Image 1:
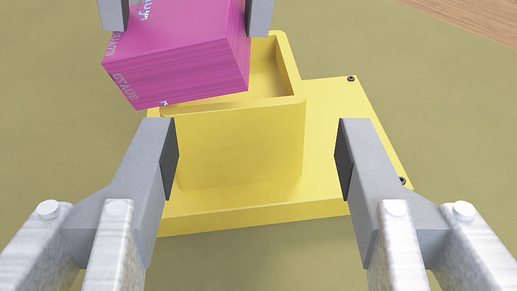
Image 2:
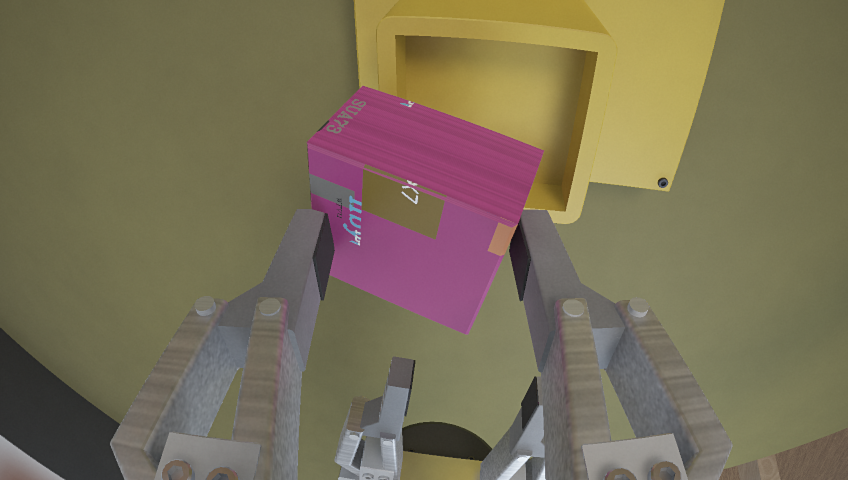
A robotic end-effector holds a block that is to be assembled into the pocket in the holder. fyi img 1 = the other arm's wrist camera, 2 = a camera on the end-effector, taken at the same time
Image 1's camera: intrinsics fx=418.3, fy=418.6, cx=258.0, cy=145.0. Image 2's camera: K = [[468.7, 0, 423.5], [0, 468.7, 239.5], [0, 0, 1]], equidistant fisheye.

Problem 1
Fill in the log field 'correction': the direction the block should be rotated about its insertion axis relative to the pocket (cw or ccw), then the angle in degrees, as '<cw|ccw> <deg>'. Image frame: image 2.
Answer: ccw 10

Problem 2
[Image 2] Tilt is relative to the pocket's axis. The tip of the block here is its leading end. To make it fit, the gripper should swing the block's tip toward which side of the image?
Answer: Left

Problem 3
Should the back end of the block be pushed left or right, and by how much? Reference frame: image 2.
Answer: Right, 14°

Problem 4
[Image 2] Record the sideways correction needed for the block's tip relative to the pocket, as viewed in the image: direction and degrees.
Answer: Left, 14°

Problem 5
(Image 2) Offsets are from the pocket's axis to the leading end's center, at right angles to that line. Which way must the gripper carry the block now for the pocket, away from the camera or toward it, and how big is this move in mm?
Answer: Toward the camera, 14 mm.

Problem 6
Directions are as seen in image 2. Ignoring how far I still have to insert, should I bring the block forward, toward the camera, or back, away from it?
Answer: I should bring it forward.

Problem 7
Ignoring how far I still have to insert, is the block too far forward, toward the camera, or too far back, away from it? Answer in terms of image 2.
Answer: It's too far back.

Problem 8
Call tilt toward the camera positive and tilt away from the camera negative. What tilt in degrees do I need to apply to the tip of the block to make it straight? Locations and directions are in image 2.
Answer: -8°

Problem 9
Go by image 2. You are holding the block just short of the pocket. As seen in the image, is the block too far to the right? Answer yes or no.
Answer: No

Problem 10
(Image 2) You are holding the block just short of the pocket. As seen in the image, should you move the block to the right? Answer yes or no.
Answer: Yes

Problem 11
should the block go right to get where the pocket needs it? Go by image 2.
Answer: yes

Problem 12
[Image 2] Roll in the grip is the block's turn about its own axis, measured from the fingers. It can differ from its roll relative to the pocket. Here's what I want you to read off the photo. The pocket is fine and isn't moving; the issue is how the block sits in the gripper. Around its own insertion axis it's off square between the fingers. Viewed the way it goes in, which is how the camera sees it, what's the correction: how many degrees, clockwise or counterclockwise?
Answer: 8 degrees counterclockwise
